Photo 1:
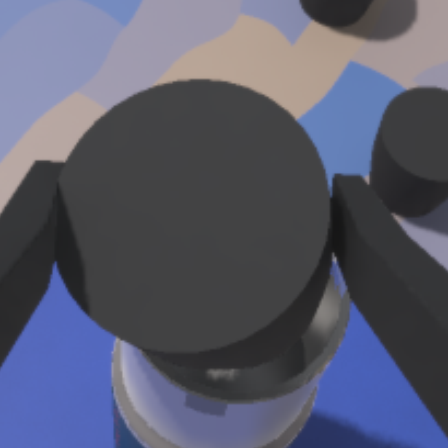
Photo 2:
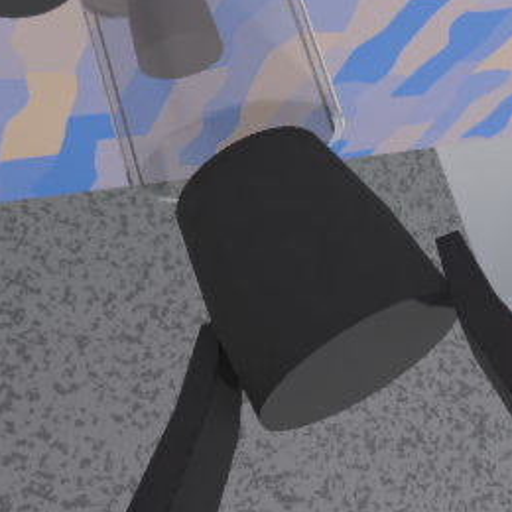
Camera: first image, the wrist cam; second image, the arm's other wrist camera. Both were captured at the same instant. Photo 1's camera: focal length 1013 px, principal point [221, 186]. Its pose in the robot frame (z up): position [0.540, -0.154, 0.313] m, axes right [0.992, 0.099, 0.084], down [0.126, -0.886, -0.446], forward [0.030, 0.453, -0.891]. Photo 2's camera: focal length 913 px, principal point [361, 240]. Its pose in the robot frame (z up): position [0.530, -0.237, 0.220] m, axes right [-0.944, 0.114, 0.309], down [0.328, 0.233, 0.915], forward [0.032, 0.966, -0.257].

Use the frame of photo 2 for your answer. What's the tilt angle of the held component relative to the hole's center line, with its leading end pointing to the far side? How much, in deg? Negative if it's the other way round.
10
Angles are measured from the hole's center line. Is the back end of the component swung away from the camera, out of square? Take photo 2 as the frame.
No
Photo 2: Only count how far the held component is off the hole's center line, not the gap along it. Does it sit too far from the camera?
No.
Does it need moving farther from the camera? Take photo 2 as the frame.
Yes.
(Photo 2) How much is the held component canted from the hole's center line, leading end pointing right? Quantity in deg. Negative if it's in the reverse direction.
-13
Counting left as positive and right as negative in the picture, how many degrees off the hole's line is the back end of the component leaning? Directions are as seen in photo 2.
-13°
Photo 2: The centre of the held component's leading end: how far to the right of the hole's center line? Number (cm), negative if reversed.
0.1
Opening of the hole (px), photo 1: [237, 288]
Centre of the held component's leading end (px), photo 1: [235, 282]
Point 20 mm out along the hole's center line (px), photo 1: [250, 237]
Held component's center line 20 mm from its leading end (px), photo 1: [211, 246]
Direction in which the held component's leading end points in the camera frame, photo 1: [0.18, 0.33, 0.93]
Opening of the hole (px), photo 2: [238, 155]
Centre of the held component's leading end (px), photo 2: [251, 184]
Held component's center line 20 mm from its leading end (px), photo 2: [310, 279]
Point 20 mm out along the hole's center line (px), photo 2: [273, 266]
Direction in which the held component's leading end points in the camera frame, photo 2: [-0.51, -0.76, 0.39]
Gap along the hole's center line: 0.6 cm
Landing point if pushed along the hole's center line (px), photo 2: [241, 151]
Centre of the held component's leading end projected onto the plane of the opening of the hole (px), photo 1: [231, 295]
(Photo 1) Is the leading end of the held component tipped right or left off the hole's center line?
Right
